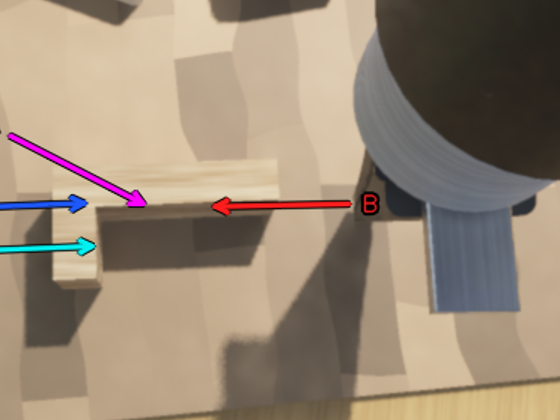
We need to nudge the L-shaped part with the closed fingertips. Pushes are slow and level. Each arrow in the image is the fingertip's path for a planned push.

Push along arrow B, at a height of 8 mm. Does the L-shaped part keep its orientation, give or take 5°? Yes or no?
Yes
